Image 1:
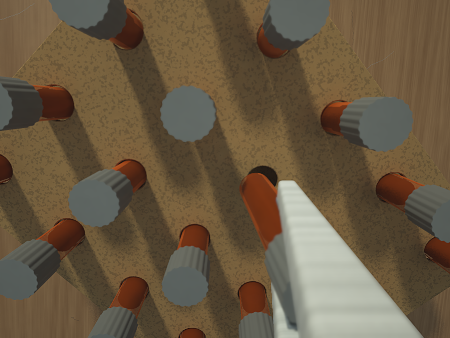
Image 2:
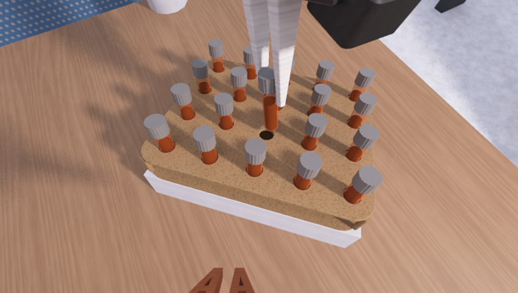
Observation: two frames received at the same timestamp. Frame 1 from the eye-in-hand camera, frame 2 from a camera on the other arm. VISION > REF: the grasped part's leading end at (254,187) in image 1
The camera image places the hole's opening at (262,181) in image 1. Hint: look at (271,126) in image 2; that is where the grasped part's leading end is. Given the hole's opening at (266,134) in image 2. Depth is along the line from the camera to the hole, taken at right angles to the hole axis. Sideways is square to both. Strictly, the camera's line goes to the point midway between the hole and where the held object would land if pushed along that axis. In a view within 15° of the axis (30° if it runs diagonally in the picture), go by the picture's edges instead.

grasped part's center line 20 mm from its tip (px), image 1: (267,208)
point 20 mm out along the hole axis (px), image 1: (270,197)
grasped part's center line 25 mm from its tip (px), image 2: (270,107)
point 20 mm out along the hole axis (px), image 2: (268,119)
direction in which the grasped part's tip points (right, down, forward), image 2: [0.08, 0.58, 0.81]
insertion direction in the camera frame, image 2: [-0.04, 0.59, 0.81]
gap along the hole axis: 8 mm
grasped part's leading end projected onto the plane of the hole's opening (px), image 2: (270,132)
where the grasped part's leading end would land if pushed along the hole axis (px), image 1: (252,181)
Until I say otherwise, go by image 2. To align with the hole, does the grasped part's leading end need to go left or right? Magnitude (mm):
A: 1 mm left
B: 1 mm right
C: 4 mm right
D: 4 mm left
D
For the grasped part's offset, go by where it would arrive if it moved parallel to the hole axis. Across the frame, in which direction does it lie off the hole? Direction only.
right
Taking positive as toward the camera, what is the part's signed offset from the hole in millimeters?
-3 mm
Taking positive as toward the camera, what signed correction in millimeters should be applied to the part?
+3 mm
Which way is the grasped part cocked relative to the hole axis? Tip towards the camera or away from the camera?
away
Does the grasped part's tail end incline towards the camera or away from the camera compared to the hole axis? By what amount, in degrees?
2 degrees towards
